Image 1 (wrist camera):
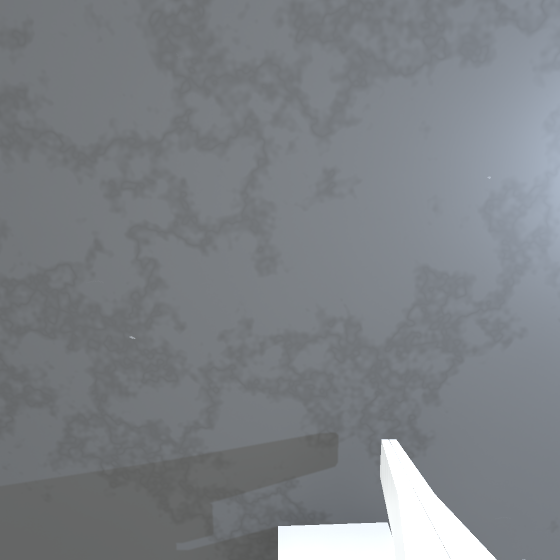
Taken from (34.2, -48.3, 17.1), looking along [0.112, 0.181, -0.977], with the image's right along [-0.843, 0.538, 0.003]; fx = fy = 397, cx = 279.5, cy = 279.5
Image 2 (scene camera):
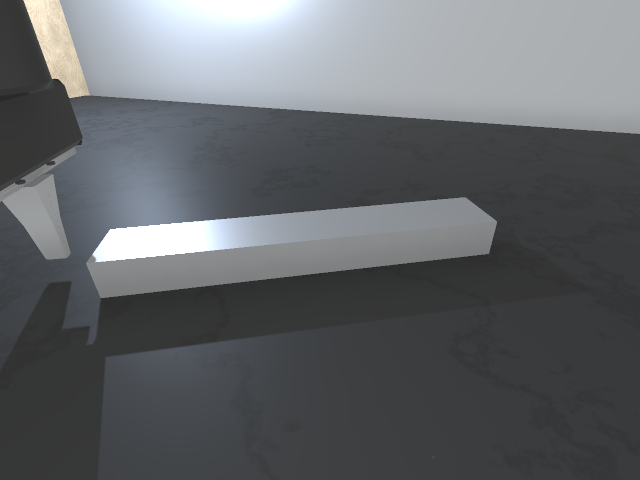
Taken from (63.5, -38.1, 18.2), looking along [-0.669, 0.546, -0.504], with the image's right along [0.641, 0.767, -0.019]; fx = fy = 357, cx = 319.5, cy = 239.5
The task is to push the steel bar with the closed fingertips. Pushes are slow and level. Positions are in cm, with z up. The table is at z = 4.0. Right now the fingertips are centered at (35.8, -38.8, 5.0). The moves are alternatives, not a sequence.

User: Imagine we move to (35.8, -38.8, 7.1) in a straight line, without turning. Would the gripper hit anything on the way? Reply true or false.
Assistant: false

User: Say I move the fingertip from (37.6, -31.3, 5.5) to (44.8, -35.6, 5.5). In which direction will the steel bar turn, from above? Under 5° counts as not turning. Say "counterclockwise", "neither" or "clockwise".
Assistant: counterclockwise

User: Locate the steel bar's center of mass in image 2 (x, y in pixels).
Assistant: (304, 241)

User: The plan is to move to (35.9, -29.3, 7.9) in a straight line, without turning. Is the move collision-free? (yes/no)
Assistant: yes

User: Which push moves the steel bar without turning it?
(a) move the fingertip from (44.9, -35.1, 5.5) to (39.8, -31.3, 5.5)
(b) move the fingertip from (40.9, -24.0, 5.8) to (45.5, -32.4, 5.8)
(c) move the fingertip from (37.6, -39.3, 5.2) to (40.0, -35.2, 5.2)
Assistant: (c)

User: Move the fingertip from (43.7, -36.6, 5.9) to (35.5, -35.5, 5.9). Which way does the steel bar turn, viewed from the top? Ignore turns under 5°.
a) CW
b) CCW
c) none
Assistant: a

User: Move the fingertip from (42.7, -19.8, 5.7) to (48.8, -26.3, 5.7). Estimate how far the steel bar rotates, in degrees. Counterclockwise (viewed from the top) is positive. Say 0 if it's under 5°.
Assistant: -19

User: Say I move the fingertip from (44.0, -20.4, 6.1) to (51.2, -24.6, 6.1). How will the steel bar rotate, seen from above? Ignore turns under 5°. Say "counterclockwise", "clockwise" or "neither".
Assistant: clockwise

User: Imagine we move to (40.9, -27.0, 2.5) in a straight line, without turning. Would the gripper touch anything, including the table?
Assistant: Yes

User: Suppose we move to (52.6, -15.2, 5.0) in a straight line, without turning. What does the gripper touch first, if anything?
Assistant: The steel bar

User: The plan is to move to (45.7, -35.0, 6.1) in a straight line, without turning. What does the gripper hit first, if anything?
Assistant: The steel bar

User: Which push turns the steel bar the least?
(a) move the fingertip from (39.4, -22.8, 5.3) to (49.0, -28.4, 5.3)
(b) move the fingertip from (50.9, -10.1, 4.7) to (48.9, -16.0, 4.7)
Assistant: (b)
